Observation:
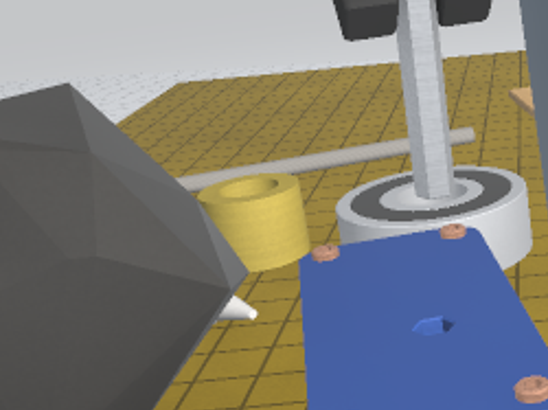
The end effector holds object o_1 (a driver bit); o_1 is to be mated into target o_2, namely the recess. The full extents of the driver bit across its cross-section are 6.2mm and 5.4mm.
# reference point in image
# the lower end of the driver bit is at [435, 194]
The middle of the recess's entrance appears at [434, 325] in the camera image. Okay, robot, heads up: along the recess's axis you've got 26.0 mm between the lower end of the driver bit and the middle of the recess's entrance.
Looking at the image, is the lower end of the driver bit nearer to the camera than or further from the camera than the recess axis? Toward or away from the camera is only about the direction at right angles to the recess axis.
Nearer

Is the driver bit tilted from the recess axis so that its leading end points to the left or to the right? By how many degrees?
1 degree left
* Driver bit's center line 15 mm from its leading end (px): [425, 97]
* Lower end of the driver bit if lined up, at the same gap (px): [412, 179]
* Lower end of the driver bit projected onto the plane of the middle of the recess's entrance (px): [456, 347]
